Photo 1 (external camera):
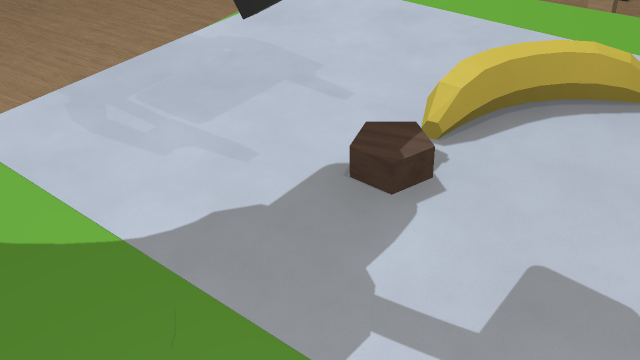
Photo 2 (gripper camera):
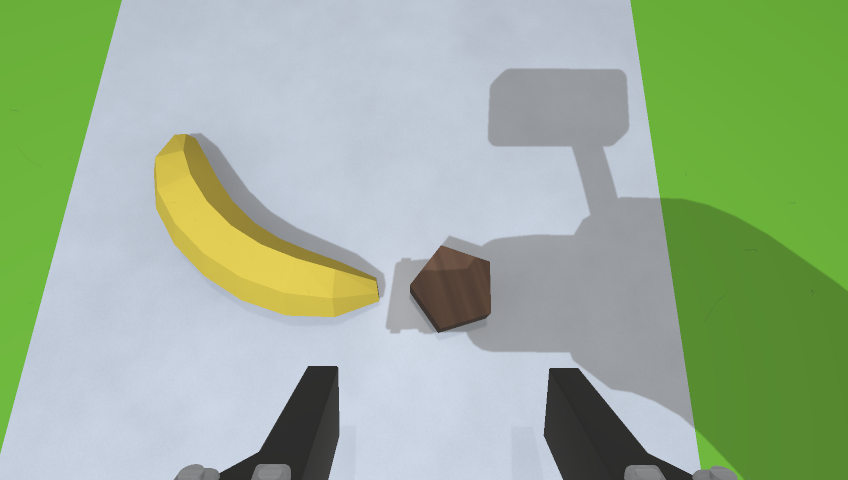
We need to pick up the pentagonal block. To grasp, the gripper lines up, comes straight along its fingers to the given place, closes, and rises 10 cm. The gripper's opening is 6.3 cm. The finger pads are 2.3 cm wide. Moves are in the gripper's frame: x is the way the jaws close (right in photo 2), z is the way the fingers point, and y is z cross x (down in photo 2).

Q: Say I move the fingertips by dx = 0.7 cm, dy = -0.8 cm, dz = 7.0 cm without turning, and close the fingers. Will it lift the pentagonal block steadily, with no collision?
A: No

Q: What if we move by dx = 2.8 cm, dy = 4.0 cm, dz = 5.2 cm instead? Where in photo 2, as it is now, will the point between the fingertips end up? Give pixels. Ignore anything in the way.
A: (497, 419)

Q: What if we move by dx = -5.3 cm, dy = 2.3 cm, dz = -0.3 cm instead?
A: (268, 474)

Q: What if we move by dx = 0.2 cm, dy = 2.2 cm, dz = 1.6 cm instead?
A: (445, 433)

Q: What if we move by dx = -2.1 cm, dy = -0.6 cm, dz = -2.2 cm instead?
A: (367, 426)
